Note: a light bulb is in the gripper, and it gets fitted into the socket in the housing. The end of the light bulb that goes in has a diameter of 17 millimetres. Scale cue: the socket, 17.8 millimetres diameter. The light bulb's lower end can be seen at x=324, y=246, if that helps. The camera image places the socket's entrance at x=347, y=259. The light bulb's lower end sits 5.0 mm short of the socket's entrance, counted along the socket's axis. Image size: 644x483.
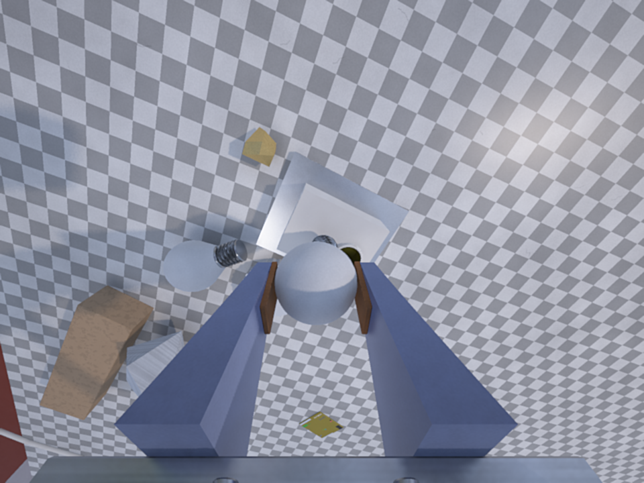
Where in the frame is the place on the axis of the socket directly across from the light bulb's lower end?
x=348, y=262

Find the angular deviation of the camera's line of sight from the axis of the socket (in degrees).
28 degrees

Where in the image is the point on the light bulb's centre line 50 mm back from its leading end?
x=312, y=297

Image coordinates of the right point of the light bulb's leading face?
x=336, y=245

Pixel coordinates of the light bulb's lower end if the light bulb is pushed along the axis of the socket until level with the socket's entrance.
x=323, y=243

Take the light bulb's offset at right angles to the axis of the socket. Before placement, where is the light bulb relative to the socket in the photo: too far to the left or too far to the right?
It's too far to the left.

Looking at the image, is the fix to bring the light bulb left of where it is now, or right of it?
The fix is to bring it right.

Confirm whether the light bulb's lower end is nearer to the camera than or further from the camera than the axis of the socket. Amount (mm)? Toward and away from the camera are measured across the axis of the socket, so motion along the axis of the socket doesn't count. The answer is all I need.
nearer, 14.1 mm

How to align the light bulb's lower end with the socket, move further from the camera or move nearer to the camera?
further

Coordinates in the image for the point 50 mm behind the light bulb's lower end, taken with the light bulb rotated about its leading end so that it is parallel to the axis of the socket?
x=327, y=296

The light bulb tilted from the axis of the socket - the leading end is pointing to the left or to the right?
right

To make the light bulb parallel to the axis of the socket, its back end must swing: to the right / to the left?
right

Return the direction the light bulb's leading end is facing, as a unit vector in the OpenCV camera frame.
[0.13, -0.41, 0.90]

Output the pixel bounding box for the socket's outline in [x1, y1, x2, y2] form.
[334, 246, 361, 270]
